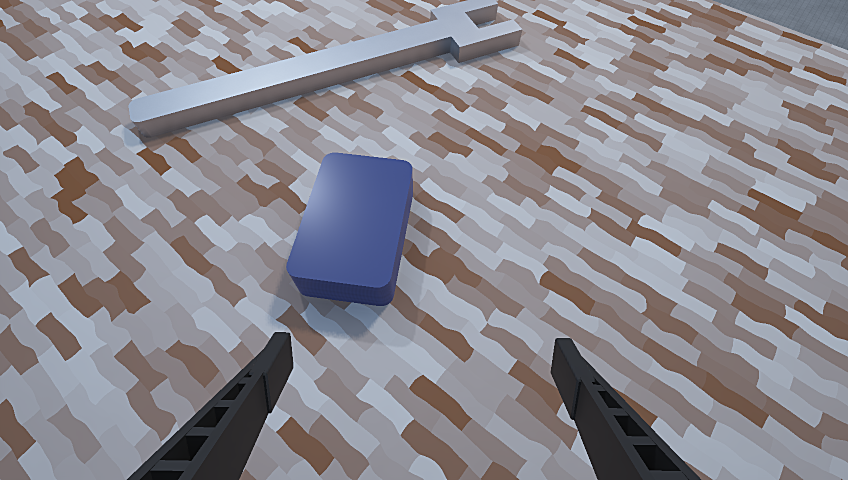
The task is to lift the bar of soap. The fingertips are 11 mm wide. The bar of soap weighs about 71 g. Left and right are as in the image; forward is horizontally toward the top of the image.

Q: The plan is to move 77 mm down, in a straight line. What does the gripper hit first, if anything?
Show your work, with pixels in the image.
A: Path of the gripper's tip: (422, 352) to (421, 398)
Height above the table: 67 mm to -10 mm
After 62 mm, a finger hits the table at (515, 407).
Answer: The table
